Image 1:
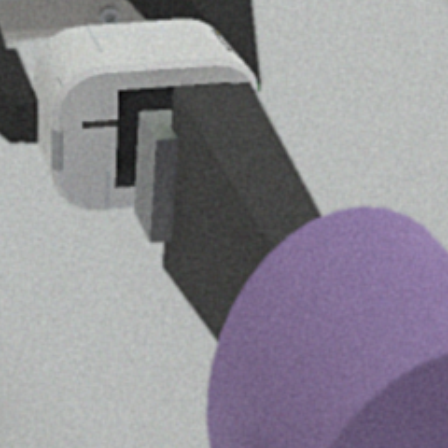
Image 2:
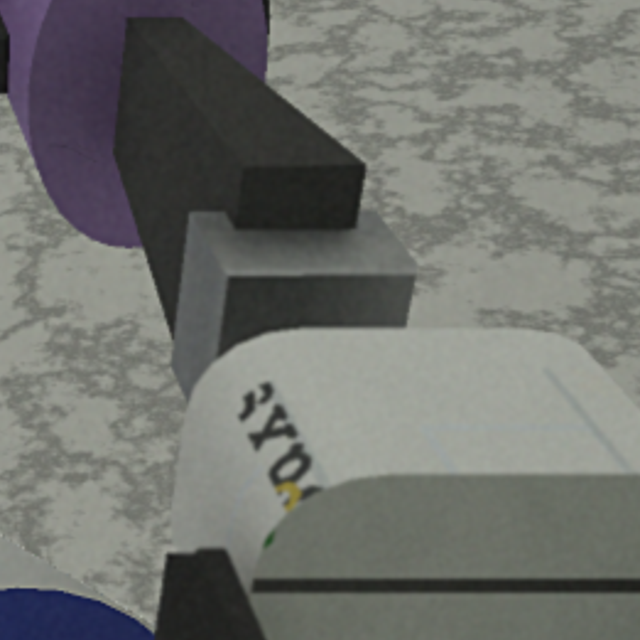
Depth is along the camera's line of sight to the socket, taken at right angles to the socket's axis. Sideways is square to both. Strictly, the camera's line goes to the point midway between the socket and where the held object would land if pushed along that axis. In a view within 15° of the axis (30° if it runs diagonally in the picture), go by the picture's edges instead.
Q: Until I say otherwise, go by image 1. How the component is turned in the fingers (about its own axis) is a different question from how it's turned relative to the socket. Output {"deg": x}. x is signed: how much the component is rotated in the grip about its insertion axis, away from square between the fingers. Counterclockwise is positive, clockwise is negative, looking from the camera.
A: {"deg": 2}

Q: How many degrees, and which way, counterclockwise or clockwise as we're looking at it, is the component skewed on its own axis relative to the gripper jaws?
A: 2 degrees counterclockwise

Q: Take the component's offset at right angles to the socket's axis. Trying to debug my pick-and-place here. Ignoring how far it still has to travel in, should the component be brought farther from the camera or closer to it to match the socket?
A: Farther

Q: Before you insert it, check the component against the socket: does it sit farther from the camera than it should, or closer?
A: Closer

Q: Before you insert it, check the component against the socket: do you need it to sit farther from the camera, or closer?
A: Farther
